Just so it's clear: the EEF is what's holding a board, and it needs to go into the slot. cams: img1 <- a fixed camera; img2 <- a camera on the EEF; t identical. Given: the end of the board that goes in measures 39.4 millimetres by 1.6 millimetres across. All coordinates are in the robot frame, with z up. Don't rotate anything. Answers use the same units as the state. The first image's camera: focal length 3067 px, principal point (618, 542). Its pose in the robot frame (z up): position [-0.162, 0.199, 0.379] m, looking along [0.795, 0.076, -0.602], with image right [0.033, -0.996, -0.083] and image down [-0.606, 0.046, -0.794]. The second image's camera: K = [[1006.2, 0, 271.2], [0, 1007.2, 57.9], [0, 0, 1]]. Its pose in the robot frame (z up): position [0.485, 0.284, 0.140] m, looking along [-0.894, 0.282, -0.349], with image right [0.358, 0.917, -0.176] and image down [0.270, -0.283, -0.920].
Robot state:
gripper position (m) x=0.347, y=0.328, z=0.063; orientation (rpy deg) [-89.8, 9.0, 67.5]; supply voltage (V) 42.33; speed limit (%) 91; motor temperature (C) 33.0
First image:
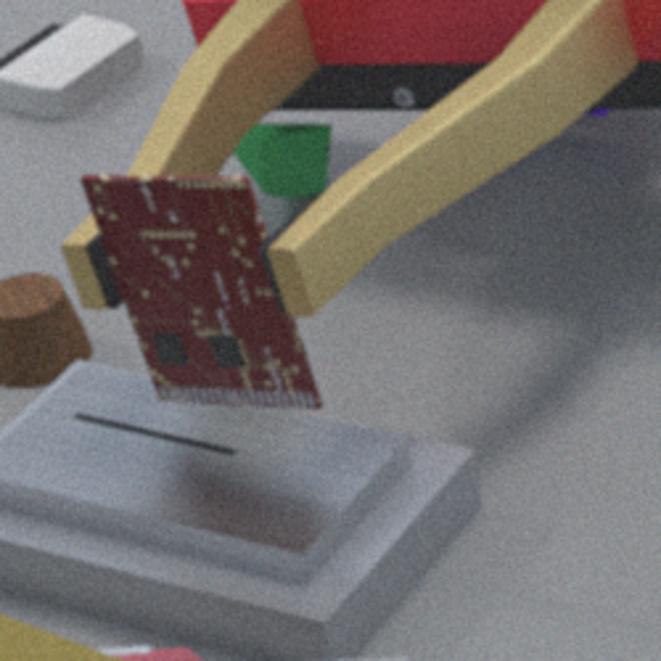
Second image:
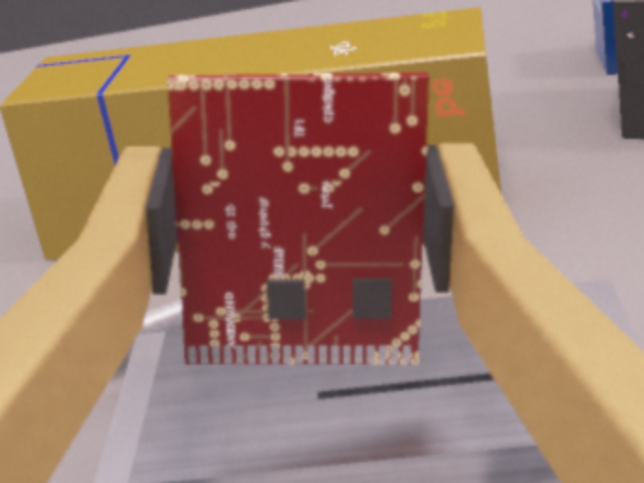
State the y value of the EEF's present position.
0.328 m
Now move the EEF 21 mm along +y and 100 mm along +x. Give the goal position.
x=0.447, y=0.349, z=0.063
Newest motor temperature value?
33.0 C
